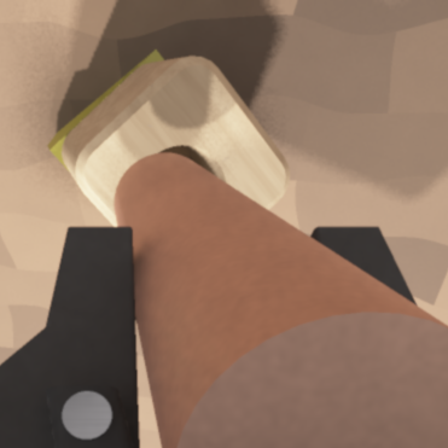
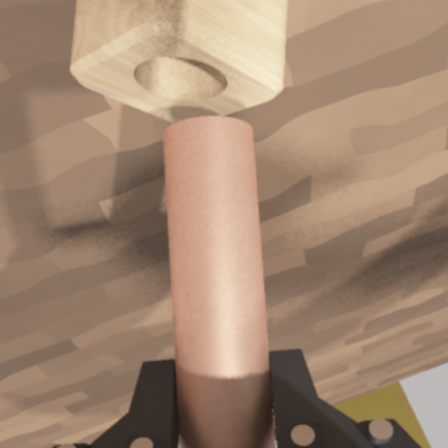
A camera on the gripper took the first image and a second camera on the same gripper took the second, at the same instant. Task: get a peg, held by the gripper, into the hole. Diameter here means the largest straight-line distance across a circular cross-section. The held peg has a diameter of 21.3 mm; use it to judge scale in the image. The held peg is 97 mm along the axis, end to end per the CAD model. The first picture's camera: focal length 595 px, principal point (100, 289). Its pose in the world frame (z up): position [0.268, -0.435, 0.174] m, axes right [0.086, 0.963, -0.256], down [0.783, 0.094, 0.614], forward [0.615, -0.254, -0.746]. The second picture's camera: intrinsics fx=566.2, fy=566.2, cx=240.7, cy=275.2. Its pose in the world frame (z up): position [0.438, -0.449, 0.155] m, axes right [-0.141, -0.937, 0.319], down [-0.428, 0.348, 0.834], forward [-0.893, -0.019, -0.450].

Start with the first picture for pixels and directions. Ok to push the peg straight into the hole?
No. Tilt the peg's tail end 7.1° right, pivoting on its leading end. Shift the peg 7 mm right. Then guide it straight in.
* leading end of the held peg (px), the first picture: (163, 203)
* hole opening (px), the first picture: (180, 193)
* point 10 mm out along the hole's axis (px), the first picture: (192, 201)
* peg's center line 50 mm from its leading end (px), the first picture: (206, 267)
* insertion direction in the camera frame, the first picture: [-0.14, -0.32, 0.94]
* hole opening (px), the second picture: (180, 80)
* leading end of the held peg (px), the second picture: (208, 133)
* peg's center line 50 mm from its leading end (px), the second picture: (221, 344)
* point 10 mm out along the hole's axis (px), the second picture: (177, 120)
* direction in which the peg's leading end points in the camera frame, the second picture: [-0.07, -0.99, 0.10]
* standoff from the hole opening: 13 mm
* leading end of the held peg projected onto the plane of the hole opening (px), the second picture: (211, 82)
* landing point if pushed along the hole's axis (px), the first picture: (150, 193)

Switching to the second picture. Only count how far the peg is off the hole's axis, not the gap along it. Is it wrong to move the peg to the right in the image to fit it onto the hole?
Yes

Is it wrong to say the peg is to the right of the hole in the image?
No
